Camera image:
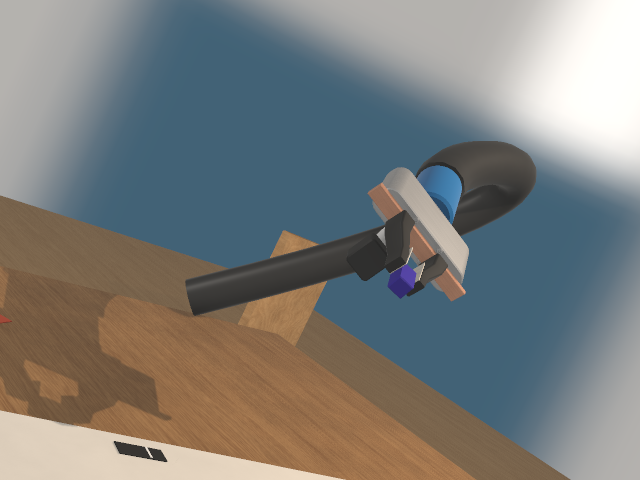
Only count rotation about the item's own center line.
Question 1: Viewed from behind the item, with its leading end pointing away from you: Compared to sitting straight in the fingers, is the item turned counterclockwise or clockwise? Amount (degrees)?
clockwise, 8°

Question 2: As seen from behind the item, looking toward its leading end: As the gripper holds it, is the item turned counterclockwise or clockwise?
clockwise

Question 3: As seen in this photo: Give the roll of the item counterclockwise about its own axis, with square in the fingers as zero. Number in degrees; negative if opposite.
+8
